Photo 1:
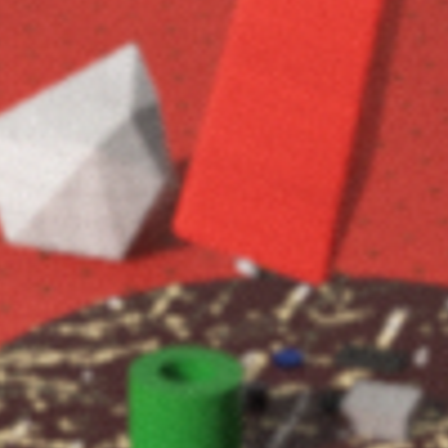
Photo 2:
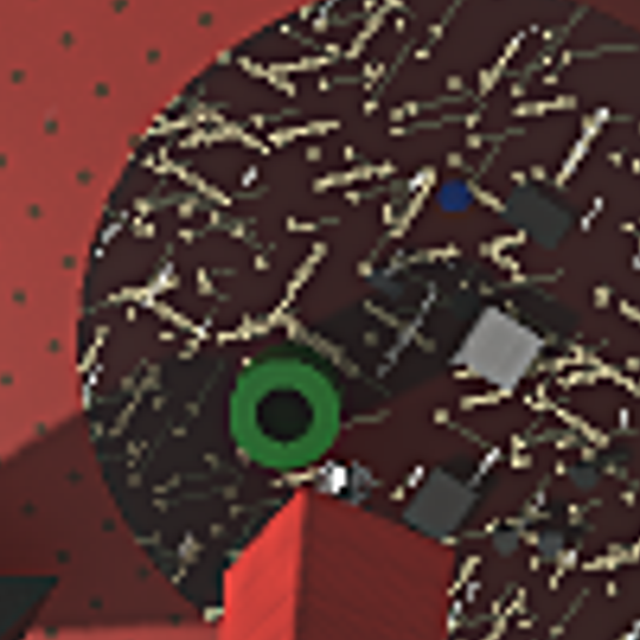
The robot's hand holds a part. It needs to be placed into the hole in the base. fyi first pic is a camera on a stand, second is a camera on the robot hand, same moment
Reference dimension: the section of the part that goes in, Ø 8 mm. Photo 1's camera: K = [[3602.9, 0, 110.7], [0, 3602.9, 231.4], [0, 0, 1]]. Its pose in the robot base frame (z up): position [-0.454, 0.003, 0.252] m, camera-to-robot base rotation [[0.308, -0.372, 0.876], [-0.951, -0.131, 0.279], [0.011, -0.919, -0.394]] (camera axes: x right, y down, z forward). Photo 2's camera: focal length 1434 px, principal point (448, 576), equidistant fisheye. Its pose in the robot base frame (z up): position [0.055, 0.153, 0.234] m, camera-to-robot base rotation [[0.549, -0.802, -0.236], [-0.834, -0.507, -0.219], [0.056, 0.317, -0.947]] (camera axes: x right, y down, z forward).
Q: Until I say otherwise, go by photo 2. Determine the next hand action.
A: Swing the part's back end 4° right and 33° toward the top of the picture, pivoting on its tip. Move the part 9.3 mm left and 5.0 mm toward the top of the picture. Then slide it straight in.

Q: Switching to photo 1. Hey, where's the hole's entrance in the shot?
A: (187, 371)

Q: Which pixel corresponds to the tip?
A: (260, 255)

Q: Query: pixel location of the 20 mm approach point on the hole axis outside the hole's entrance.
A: (189, 247)

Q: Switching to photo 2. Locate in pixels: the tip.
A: (344, 478)

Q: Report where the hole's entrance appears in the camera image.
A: (284, 415)

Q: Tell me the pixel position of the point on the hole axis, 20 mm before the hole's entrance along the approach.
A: (276, 445)

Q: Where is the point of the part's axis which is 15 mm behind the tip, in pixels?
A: (337, 563)

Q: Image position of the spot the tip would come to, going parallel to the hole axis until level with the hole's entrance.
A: (346, 446)

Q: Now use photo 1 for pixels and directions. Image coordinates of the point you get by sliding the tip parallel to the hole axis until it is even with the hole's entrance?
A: (257, 378)
